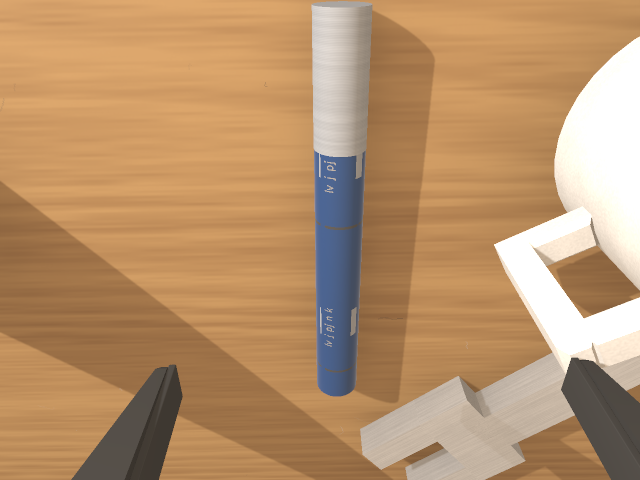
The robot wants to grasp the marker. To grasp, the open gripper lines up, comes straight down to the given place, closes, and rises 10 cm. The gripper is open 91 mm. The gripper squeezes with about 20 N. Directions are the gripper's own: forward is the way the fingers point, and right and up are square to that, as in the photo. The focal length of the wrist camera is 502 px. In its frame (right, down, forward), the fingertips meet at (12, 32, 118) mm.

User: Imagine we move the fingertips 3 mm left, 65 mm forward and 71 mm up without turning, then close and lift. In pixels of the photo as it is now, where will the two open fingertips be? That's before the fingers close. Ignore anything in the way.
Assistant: (182, 16) and (513, 11)

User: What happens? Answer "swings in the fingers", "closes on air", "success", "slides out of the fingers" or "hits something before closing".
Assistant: success
